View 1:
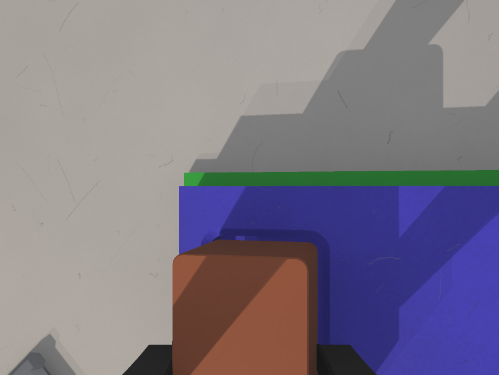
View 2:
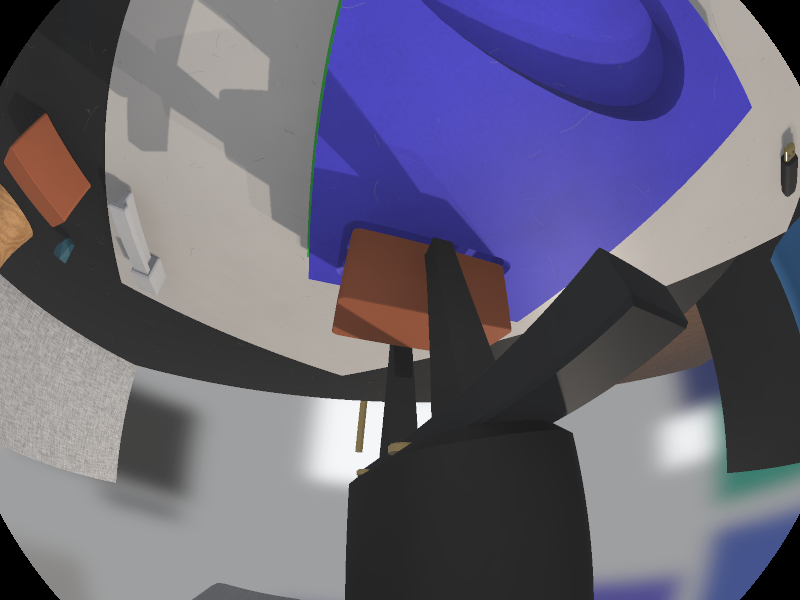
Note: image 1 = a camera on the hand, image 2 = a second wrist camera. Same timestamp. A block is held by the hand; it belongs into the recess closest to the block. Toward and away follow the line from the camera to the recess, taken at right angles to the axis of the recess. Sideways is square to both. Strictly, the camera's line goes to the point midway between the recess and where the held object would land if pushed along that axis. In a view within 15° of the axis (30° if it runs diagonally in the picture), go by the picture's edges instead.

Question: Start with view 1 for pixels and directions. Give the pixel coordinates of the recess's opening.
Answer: (263, 347)
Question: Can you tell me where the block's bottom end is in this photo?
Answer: (262, 347)
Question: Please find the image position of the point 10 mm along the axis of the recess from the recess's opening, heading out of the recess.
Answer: (254, 363)
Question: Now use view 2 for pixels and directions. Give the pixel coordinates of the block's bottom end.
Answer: (421, 269)
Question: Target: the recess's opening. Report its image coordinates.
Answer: (421, 269)
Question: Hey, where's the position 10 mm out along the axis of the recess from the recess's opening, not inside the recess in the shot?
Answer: (420, 293)
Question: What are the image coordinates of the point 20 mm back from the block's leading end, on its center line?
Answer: (419, 322)
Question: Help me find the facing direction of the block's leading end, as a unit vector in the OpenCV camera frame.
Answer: [0.07, -0.86, 0.50]
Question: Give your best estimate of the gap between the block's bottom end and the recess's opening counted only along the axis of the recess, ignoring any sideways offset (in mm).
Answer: 0.2 mm
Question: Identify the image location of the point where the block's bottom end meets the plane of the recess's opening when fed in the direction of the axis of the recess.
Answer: (421, 269)
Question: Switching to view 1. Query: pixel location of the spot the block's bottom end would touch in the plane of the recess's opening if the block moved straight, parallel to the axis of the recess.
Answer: (262, 347)
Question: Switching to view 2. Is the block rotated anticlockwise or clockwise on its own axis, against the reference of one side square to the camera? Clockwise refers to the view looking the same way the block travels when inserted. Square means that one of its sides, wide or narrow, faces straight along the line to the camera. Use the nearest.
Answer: clockwise
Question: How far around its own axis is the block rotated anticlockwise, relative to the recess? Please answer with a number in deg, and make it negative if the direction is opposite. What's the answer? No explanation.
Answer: 0
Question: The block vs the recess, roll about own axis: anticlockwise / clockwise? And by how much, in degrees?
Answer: 0°
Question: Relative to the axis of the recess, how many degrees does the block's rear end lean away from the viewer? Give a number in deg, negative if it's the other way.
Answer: 0
